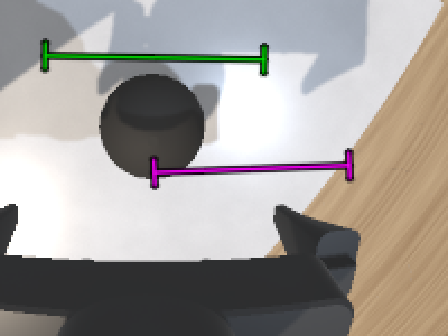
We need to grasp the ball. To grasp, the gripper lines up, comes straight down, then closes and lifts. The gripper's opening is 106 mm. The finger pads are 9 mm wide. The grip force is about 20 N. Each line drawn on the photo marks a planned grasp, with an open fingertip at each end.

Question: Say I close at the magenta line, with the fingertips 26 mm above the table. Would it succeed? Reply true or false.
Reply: false
